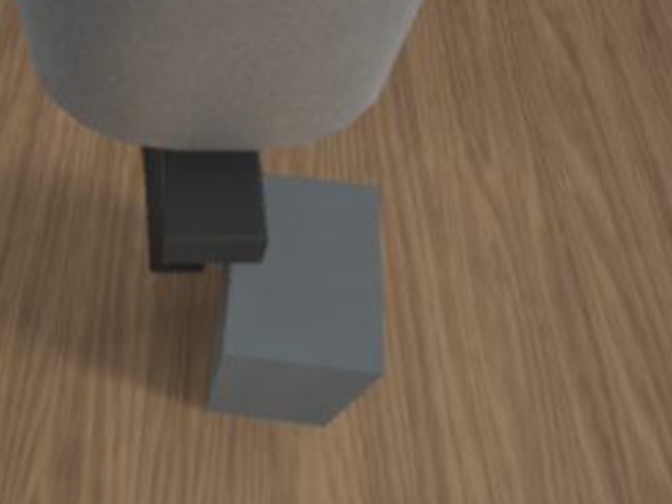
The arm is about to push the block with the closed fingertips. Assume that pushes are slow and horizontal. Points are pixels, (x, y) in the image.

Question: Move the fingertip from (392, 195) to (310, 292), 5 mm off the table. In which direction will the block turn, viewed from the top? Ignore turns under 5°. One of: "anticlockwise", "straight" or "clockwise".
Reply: straight
